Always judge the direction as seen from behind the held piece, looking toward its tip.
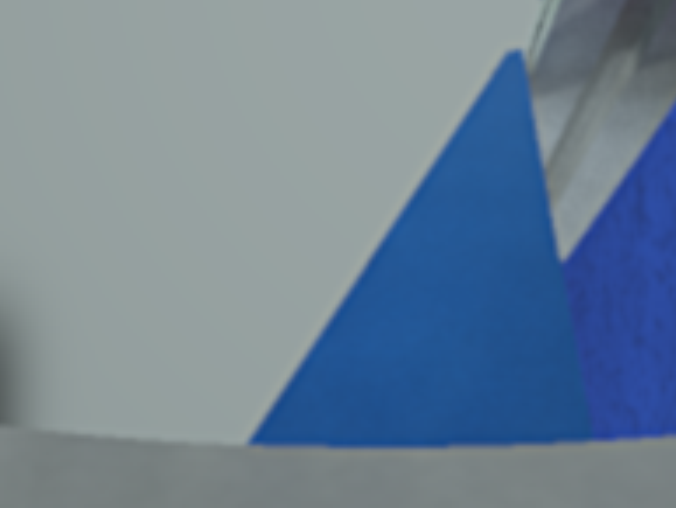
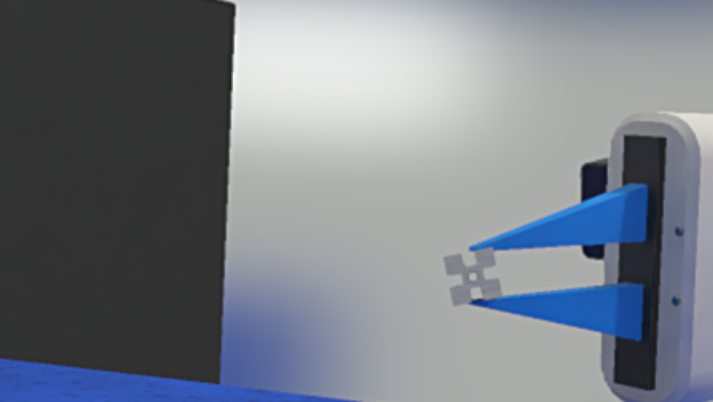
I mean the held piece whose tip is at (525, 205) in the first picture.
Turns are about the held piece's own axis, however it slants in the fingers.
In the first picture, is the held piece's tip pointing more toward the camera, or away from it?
away
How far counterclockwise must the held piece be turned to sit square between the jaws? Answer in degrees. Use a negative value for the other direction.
14
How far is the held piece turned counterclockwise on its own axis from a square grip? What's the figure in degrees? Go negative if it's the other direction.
-14
